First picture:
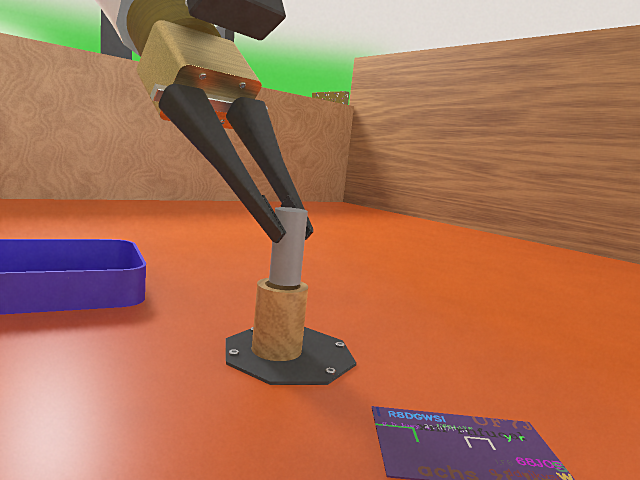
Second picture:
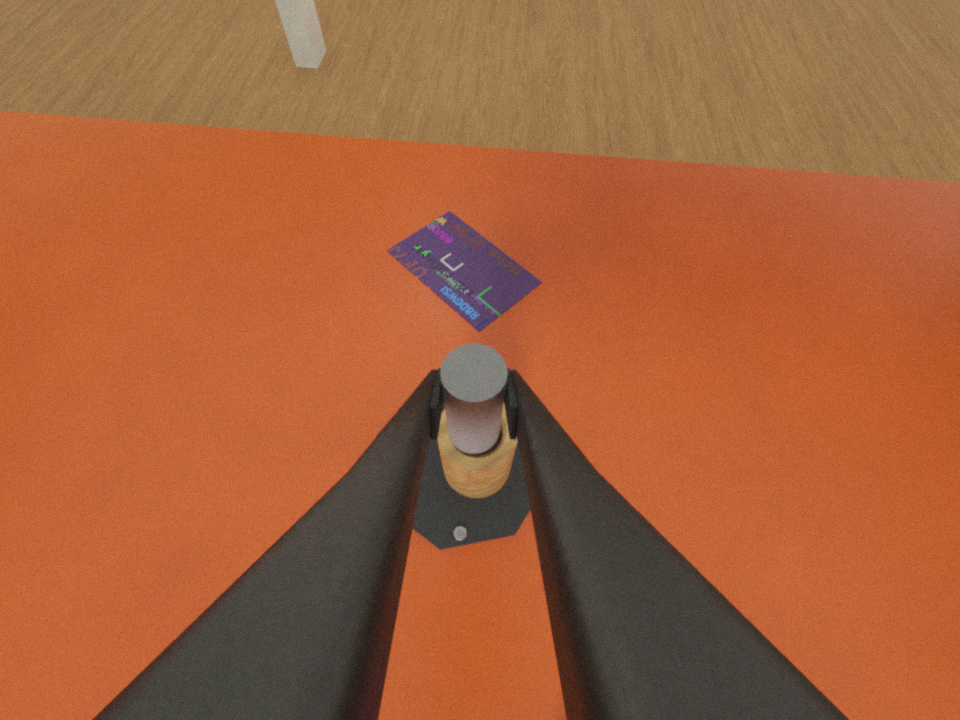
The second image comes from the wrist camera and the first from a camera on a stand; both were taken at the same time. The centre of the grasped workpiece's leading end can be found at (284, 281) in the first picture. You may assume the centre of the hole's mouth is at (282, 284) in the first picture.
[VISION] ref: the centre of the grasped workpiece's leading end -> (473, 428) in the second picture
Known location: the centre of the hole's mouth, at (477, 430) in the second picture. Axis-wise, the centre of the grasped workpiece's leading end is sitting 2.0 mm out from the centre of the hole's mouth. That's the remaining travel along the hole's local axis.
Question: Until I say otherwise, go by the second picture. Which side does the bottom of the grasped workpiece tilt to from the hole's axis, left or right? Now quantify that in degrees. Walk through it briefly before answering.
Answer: Bottom at (473, 428)
30 mm back along its center line: (473, 395)
If it were straight, that would be at (473, 395)
The difference has a component of 0.0 px left
At about 2.97 px/mm, that's 0.0 / 2.97 = 0.0 mm
Its tail end leans asin(0.0 / 30) = 0° that way
Final answer: 0°

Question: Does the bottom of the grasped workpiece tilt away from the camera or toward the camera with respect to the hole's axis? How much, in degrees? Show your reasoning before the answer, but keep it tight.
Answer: If it were straight, the grasped workpiece would be seen about 22° from end-on
It's seen about 22° from end-on
Its tail end leans 22 - 22 = 0°
Final answer: 0°
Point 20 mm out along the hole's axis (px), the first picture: (285, 254)
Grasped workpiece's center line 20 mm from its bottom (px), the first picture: (287, 250)
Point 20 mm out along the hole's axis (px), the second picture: (478, 409)
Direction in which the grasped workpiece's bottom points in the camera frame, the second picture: [-0.03, 0.48, 0.87]
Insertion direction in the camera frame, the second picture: [-0.03, 0.48, 0.87]
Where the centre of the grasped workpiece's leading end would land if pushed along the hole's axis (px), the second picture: (473, 430)
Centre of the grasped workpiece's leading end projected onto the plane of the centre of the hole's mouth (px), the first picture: (284, 284)
